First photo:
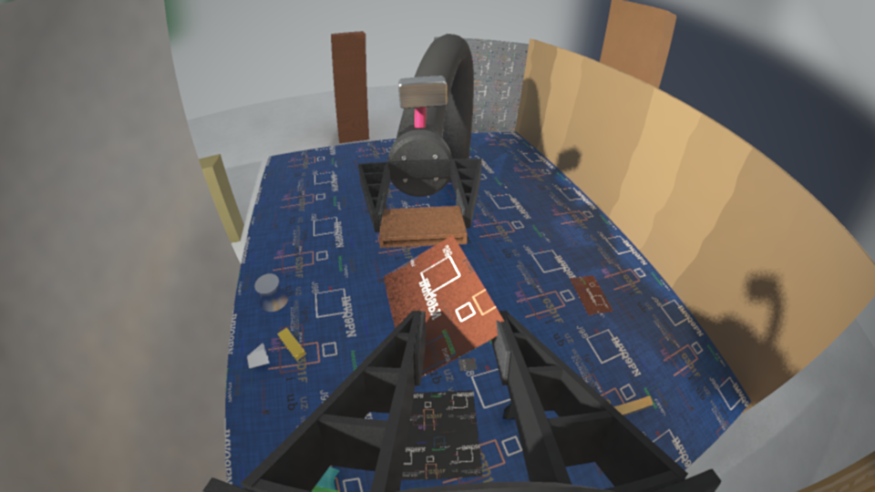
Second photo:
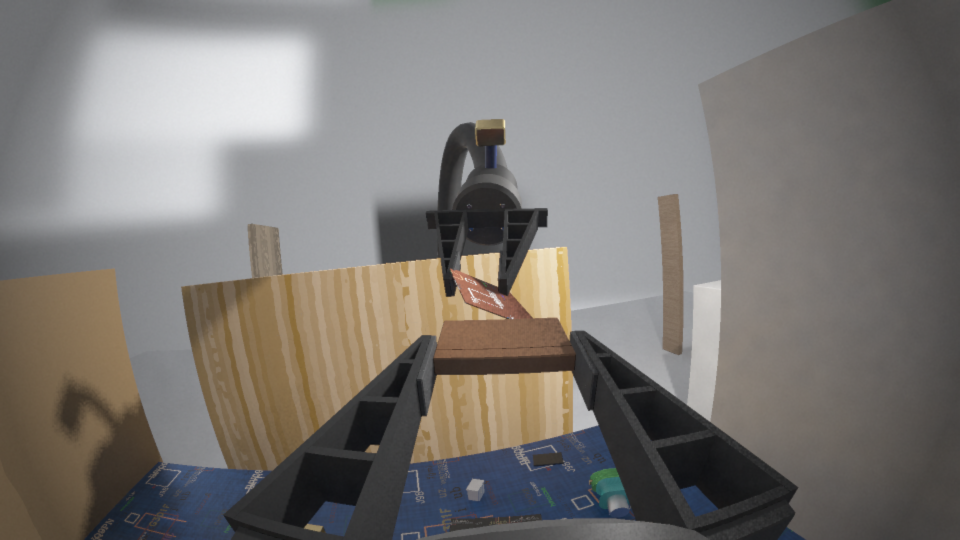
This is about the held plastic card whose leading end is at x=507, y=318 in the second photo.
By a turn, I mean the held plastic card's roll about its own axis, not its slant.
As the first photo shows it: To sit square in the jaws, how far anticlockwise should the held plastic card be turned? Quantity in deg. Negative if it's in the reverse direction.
-27

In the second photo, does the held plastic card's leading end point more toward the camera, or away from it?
Toward

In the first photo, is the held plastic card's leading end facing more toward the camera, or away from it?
Away

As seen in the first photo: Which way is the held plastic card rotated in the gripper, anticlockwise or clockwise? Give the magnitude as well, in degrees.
27° anticlockwise
